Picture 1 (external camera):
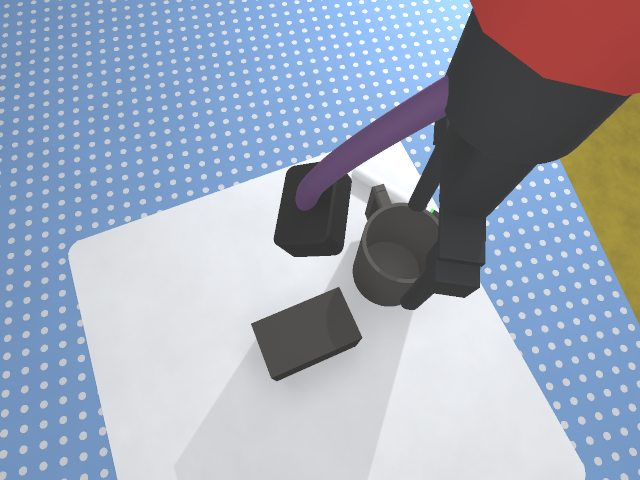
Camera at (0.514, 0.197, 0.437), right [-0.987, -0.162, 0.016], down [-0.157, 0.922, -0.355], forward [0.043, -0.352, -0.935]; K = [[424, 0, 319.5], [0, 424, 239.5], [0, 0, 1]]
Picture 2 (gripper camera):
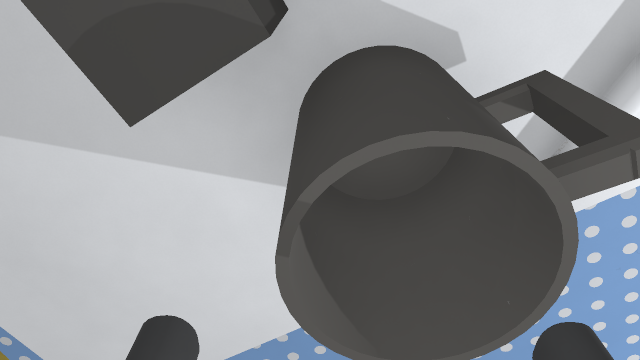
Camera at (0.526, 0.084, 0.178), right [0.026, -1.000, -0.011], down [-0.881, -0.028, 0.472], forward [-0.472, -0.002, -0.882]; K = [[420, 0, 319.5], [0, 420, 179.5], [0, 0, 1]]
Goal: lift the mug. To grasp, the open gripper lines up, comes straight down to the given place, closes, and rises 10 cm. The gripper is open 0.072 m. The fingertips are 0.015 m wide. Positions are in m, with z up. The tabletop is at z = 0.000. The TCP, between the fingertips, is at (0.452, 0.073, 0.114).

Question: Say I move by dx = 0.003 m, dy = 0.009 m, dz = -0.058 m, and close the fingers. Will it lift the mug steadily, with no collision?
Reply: Yes.
